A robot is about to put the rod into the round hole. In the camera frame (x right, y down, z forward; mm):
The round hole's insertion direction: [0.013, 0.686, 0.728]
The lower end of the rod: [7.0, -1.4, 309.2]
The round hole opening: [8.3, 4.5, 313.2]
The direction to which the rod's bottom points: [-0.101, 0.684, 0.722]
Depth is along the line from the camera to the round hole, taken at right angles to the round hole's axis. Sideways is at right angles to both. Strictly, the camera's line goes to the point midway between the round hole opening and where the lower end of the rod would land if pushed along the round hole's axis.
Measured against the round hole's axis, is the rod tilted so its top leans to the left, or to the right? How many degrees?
right, 6.6°
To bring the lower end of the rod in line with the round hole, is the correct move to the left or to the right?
right
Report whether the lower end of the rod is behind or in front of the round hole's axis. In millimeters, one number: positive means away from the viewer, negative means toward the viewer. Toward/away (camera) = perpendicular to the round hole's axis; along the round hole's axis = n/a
2
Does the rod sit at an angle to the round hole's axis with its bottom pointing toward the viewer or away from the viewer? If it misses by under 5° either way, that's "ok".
ok
